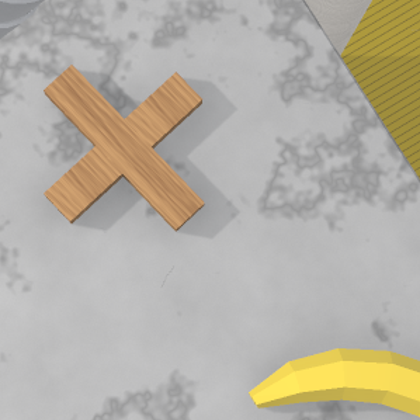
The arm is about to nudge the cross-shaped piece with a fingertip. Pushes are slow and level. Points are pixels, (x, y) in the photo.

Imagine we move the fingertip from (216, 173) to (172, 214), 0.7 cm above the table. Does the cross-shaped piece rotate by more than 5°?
Yes.
